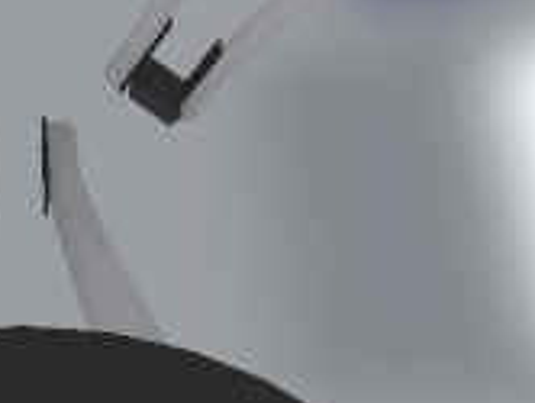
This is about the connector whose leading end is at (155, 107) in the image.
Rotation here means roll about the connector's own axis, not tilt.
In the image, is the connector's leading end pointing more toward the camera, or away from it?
toward
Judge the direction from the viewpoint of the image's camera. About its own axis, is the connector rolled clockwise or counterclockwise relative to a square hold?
clockwise
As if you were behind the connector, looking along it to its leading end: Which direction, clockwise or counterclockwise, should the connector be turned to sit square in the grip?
clockwise
